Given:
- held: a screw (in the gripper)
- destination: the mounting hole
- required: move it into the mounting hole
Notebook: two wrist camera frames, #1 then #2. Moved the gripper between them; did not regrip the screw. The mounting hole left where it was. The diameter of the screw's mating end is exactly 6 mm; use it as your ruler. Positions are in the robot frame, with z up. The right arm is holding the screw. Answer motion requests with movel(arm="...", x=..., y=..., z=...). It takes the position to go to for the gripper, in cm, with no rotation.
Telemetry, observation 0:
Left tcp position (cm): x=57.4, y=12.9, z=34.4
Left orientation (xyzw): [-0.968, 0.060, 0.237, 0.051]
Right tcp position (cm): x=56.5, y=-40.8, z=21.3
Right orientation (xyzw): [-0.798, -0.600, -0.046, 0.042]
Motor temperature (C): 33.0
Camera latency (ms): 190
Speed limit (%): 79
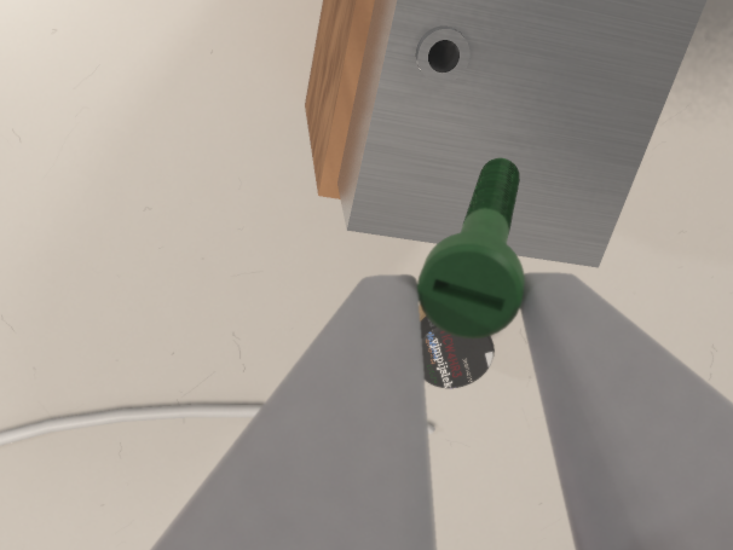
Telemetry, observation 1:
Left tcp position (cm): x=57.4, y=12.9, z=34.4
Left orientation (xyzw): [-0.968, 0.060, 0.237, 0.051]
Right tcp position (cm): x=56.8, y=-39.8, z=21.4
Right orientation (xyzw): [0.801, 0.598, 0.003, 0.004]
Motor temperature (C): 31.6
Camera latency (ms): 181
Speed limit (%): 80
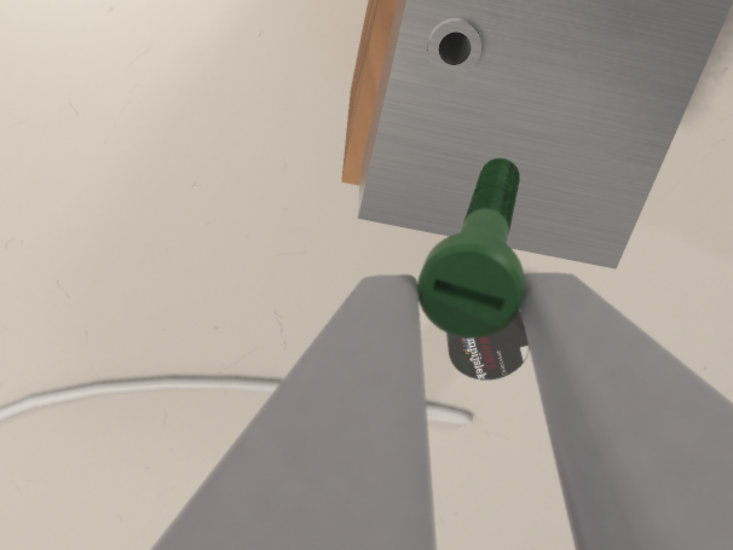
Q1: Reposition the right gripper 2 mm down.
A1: movel(arm="right", x=56.8, y=-39.8, z=21.2)
